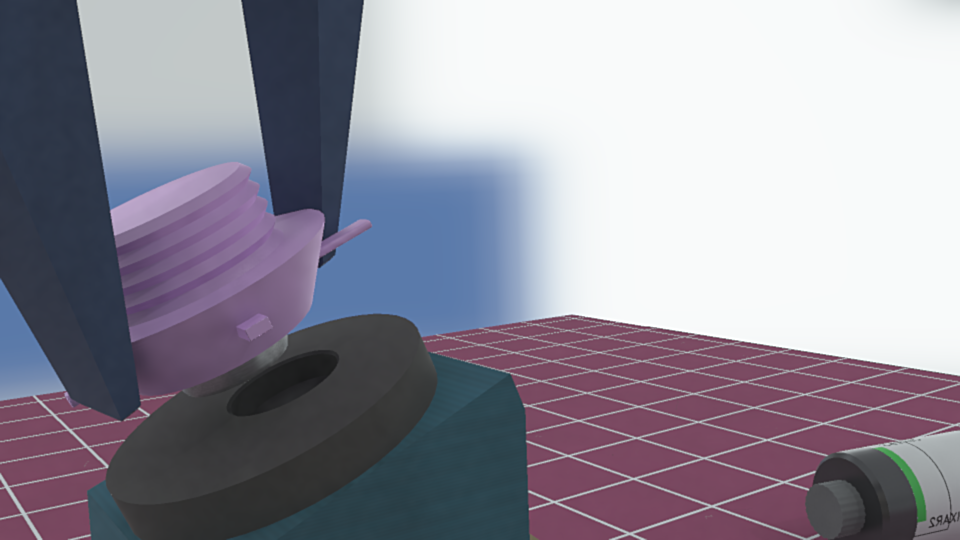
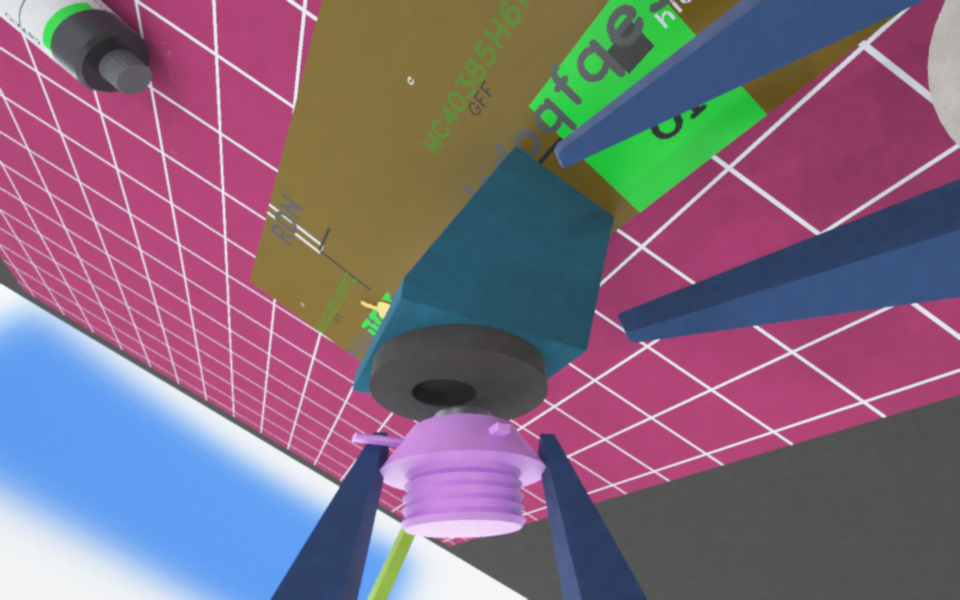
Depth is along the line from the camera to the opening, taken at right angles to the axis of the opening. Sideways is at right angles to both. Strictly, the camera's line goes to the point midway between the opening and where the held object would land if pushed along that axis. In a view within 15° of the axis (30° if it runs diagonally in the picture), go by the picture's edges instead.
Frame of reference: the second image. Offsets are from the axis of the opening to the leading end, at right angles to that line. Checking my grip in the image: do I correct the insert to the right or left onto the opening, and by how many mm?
Left, 7.6 mm
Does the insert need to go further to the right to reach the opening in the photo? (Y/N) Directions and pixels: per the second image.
N
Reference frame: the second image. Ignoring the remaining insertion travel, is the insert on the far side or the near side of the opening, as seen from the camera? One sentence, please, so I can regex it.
It is on the far side.
